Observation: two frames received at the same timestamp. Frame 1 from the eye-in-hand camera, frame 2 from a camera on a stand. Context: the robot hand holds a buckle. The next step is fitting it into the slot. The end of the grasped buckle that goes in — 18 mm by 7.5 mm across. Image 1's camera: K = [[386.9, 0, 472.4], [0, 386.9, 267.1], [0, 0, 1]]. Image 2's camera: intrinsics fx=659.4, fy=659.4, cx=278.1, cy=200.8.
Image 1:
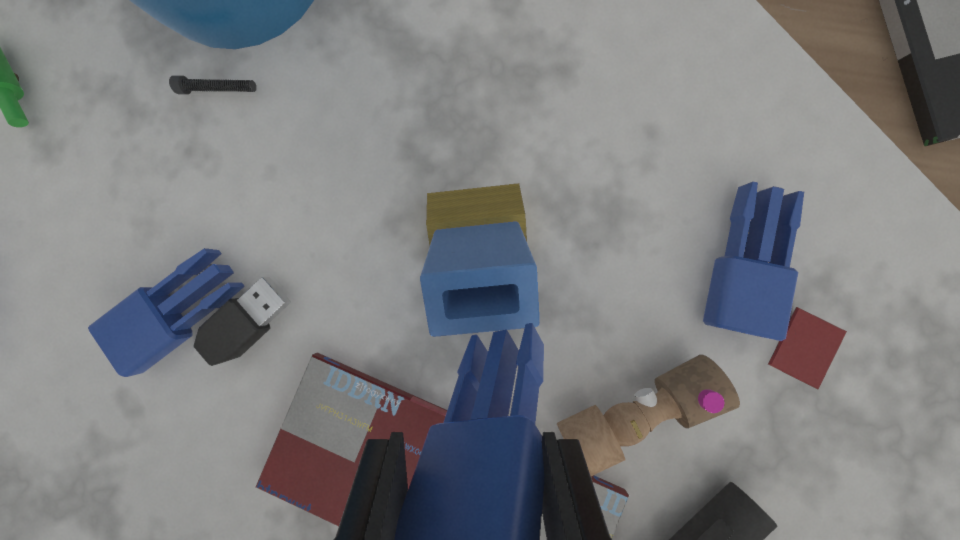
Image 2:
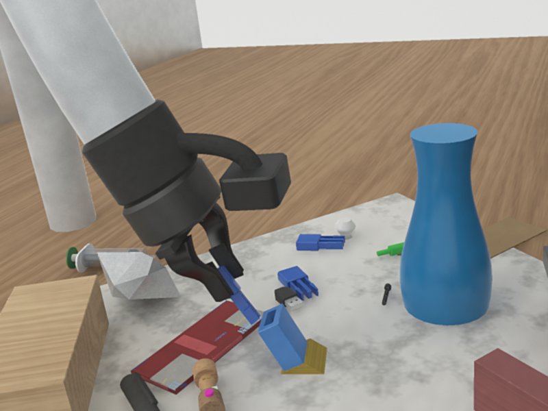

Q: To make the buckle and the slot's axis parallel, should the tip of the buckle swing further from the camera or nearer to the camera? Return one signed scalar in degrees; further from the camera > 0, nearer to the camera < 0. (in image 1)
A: 12

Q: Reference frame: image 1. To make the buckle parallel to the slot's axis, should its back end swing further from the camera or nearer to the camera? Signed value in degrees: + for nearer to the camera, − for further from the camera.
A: 12
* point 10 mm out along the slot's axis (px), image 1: [482, 322]
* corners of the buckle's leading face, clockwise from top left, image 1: [470, 335], [532, 322], [544, 345], [484, 356]

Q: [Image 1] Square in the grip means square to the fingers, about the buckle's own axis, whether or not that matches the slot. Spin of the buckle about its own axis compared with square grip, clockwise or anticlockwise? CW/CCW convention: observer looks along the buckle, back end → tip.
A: anticlockwise
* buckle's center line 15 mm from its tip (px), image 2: [243, 304]

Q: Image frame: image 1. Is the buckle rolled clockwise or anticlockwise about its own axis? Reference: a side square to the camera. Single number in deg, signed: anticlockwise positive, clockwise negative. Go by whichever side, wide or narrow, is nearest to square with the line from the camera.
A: 33

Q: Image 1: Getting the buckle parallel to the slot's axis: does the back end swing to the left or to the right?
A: right

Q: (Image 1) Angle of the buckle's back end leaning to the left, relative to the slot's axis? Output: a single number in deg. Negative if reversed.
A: 14
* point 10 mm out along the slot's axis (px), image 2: [263, 307]
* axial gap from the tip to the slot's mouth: 5 mm
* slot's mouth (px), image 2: [270, 317]
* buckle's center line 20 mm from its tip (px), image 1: [491, 412]
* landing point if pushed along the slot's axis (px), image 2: [259, 325]

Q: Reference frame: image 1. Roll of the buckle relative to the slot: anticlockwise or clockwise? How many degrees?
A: 20° anticlockwise
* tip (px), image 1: [506, 340]
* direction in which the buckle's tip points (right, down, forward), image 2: [0.62, 0.78, -0.03]
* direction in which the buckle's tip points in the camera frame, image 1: [0.22, -0.57, 0.79]
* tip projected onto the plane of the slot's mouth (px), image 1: [505, 329]
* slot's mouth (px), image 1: [481, 302]
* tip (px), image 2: [256, 320]

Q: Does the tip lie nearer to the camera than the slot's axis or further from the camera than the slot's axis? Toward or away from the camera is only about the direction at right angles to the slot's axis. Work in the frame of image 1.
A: further
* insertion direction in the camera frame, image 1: [0.00, -0.37, 0.93]

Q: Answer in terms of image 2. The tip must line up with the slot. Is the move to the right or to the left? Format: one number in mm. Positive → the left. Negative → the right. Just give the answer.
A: -10

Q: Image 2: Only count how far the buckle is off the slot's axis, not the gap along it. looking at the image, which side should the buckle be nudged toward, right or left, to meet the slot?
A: right

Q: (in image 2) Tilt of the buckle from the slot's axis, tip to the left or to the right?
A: right

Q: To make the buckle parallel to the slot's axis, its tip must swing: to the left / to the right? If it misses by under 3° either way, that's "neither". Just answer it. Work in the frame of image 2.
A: left
